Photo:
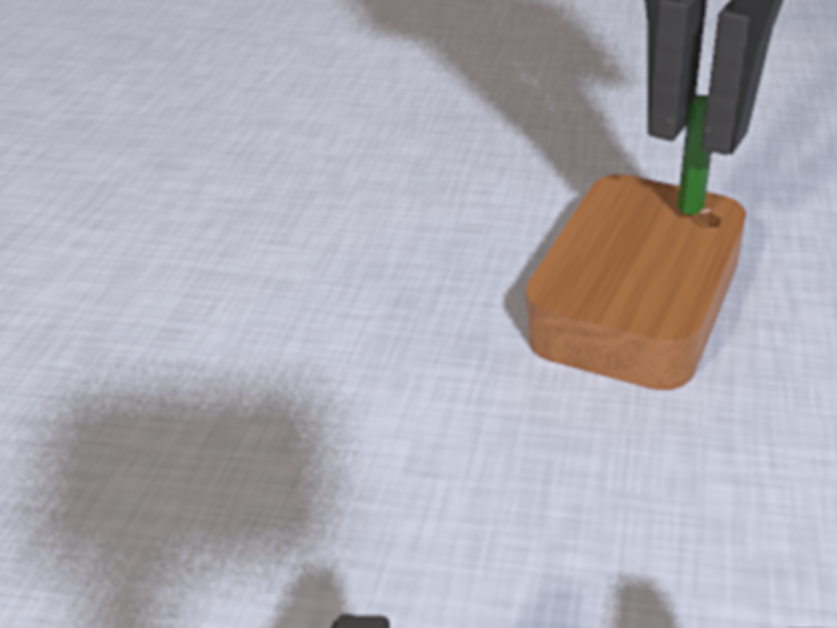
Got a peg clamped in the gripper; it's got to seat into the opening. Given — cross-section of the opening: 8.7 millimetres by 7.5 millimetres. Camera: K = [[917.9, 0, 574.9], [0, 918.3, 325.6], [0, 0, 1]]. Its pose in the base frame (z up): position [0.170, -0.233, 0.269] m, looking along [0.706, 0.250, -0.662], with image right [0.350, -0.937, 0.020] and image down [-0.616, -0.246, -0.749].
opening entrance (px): (706, 218)
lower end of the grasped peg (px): (690, 208)
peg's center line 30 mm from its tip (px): (703, 107)
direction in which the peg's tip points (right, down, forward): [-0.02, 0.75, 0.66]
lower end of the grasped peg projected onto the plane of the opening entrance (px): (689, 216)
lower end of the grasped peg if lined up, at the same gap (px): (707, 211)
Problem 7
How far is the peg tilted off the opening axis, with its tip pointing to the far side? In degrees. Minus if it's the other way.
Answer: 0
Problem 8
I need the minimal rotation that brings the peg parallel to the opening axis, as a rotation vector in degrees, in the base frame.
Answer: [0, 0, 0]
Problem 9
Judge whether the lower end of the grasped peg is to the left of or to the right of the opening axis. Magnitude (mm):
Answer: left, 4.6 mm
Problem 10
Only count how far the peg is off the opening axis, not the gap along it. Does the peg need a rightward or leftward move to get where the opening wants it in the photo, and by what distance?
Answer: Rightward, 4.6 mm
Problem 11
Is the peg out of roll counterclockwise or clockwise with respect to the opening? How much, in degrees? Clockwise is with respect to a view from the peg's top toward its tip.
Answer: Can't tell exactly from this view: probably between 36° clockwise and 5° clockwise. A closer look or another angle would help.
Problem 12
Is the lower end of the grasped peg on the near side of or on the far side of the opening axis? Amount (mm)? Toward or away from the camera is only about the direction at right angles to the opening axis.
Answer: far side, 0.3 mm
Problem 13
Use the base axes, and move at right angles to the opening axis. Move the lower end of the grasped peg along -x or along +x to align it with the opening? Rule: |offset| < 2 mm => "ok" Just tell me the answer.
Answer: ok
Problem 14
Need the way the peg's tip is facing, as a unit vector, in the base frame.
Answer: [0.00, 0.00, -1.00]
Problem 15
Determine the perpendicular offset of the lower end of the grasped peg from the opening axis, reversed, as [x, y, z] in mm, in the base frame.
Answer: [0.6, -4.6, 0.0]
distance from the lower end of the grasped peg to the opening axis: 4.6 mm
